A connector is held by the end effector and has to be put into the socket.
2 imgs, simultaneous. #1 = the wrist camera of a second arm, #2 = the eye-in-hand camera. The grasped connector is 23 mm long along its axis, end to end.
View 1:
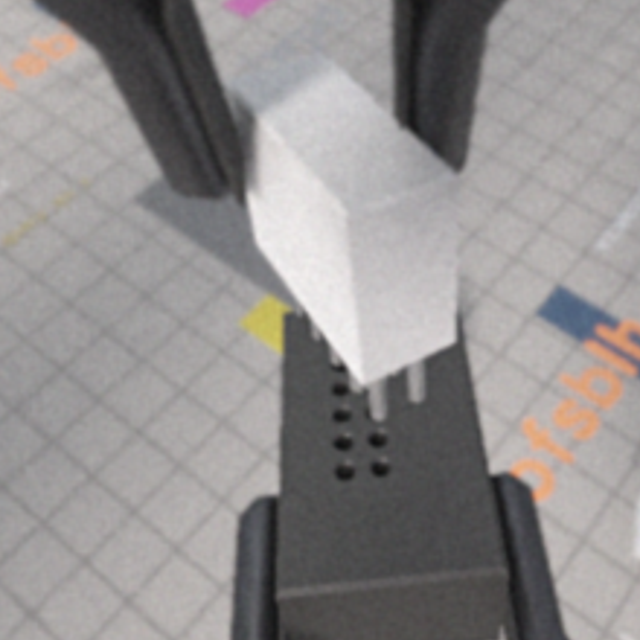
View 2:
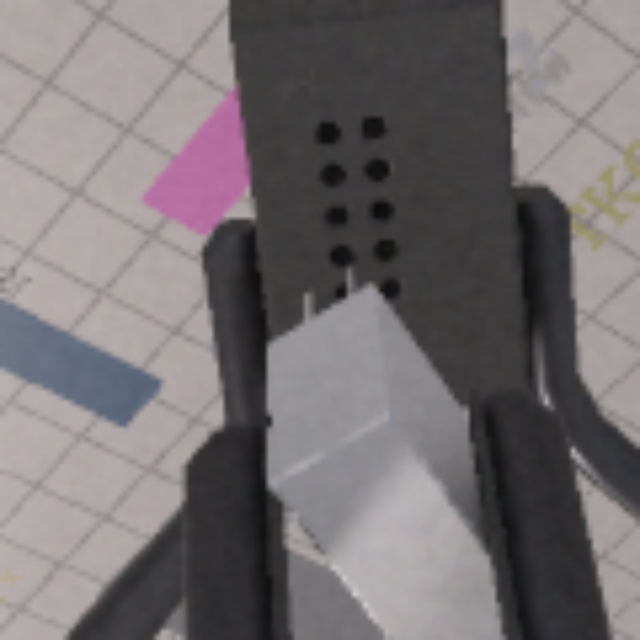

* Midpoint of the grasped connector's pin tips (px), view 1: [357, 351]
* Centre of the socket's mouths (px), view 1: [359, 412]
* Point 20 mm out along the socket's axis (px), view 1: [343, 272]
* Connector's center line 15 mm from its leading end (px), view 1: [342, 216]
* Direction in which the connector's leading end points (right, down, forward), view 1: [0.00, 0.69, 0.72]
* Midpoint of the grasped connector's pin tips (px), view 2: [387, 361]
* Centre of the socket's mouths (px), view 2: [360, 214]
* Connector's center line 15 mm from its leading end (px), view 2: [404, 484]
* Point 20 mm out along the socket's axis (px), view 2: [376, 337]
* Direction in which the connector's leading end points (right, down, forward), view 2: [-0.10, -0.34, 0.93]
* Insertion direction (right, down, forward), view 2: [-0.10, -0.34, 0.93]
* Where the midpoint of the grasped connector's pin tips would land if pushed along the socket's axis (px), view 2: [373, 267]
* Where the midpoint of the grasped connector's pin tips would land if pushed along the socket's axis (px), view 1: [367, 450]
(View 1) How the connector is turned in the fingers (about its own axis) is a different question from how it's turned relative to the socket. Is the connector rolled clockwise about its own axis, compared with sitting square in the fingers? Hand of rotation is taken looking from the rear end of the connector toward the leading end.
No
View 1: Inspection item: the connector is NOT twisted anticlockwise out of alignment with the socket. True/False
False
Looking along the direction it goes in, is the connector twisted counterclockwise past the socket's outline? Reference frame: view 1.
Yes.
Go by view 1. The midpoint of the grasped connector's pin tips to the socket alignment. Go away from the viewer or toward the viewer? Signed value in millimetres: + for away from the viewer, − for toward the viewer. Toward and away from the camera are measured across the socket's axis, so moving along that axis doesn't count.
4.8
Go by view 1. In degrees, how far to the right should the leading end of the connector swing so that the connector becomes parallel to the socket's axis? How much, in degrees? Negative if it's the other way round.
0
